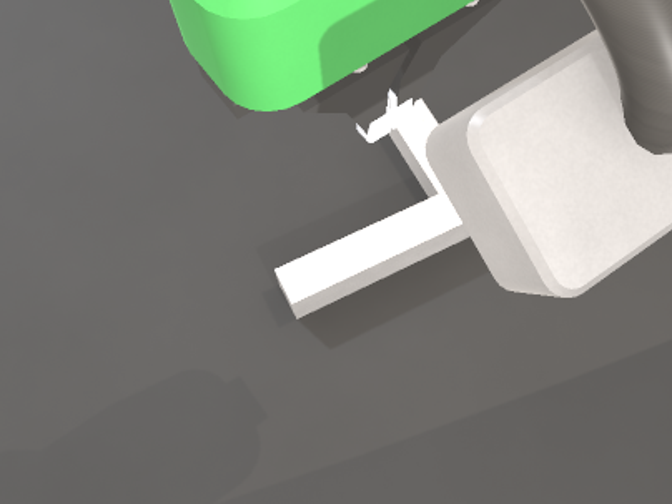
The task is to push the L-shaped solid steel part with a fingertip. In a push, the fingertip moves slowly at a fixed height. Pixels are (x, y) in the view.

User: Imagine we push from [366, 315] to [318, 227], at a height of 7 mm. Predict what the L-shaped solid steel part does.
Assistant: It slides, and turns clockwise by about 35° (seen from above).
